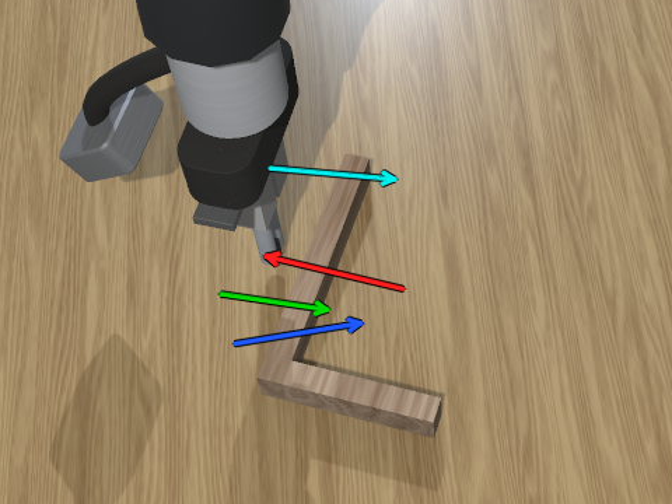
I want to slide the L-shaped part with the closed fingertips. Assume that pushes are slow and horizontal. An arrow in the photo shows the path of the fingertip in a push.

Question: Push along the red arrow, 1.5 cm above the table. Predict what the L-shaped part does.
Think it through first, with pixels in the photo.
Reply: The push goes from [403, 288] to [266, 256].
In the photo, it goes mostly left.
The center of mass is at [332, 315].
The push's line passes above the center of mass.
Pushing left, above the center of mass, turns it counterclockwise.
Answer: It slides, and turns counterclockwise by about 20° (seen from above).
